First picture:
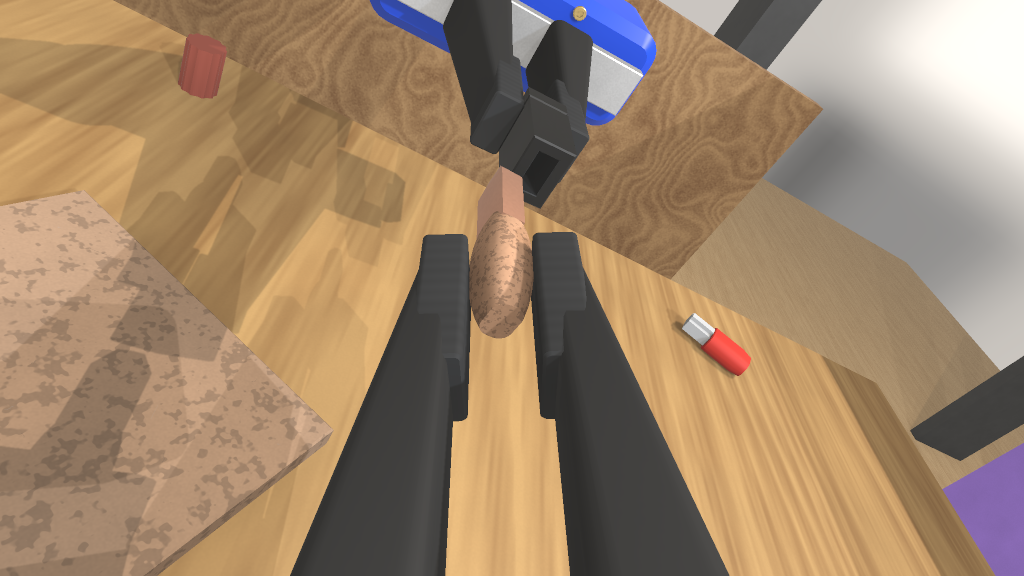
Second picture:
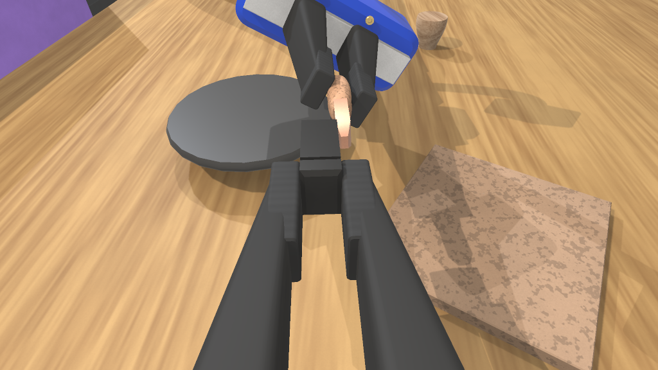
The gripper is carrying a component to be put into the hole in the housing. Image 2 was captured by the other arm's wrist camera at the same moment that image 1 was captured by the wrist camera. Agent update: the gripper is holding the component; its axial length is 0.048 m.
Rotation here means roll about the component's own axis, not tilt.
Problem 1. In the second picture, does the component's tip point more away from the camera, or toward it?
toward

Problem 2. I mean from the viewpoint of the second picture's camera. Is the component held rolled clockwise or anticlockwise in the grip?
anticlockwise

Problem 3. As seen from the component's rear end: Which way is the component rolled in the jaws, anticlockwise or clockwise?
clockwise
